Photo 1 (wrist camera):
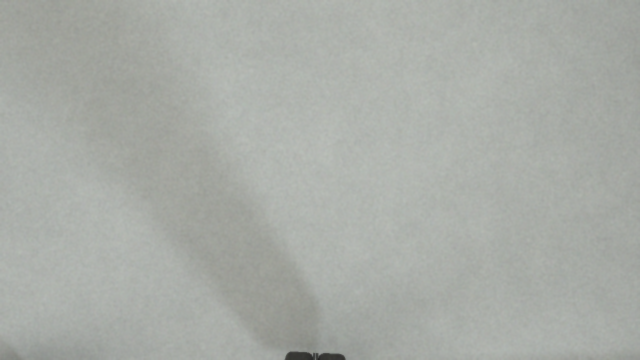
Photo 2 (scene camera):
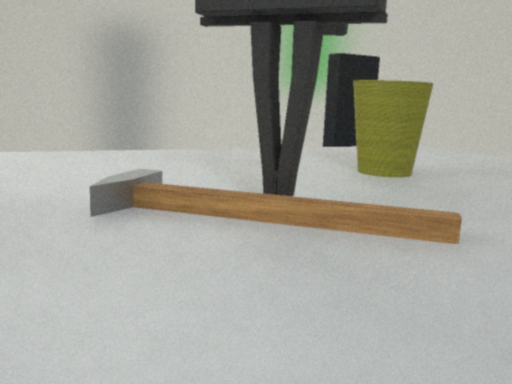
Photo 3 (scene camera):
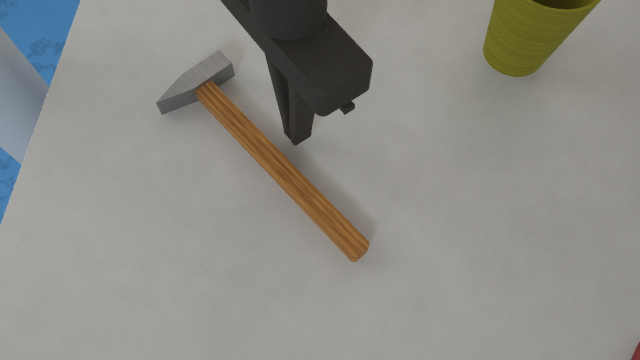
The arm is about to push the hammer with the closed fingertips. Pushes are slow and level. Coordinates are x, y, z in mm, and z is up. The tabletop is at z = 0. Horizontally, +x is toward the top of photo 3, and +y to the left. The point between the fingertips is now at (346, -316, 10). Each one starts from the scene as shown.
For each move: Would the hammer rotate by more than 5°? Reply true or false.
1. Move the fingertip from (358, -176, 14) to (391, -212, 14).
true
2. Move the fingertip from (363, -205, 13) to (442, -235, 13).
true
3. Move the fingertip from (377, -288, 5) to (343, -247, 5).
true
